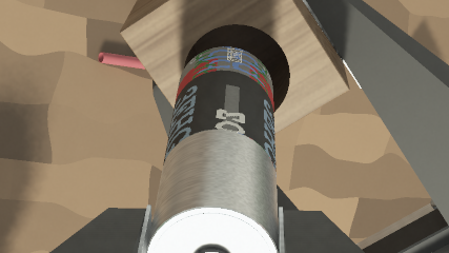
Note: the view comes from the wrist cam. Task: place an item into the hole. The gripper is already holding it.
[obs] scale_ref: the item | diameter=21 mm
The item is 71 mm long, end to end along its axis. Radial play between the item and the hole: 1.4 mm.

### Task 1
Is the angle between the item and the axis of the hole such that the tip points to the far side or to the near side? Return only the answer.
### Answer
near side
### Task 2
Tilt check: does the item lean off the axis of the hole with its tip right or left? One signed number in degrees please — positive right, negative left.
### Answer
-1
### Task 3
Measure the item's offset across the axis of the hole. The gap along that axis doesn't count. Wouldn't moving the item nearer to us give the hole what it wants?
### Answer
Yes
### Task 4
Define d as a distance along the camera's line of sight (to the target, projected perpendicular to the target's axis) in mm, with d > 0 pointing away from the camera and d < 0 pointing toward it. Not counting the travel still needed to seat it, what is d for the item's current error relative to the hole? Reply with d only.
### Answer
2.4
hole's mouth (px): (236, 76)
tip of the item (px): (225, 91)
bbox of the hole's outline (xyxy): [183, 24, 289, 126]
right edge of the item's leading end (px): (272, 96)
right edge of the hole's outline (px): (289, 83)
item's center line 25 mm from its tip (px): (221, 140)
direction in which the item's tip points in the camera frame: [0.02, -0.47, 0.88]
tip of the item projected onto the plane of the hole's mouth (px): (226, 85)
